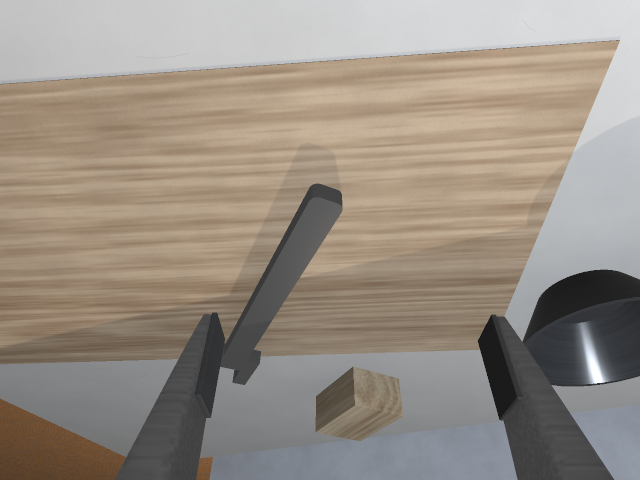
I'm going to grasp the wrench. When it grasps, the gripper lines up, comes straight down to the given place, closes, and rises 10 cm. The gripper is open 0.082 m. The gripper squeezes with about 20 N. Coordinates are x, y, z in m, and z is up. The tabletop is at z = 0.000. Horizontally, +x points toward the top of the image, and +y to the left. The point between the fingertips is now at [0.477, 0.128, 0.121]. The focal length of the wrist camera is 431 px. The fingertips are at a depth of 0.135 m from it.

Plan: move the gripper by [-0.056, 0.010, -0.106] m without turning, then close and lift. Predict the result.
The fingers miss it, and close on air.
